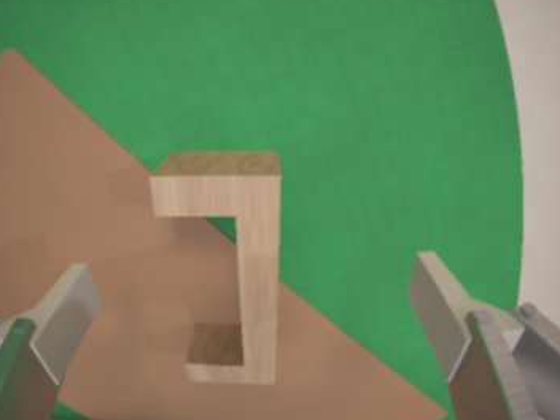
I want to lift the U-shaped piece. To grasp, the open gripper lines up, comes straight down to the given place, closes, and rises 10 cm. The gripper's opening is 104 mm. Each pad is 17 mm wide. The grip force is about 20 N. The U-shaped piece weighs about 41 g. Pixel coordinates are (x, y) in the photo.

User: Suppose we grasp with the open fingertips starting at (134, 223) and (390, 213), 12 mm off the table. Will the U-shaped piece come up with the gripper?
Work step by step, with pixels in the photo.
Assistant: Way in: clear.
The fingers overlap it by 16 mm from their tips.
Width at the pads: 14 mm
Once gripped, the pads press on it head-on.
Weight: about 41 g
Center of mass: (242, 283), 32 mm horizontally from the middle of where it's gripped
The pads can hold that.
Answer: Yes
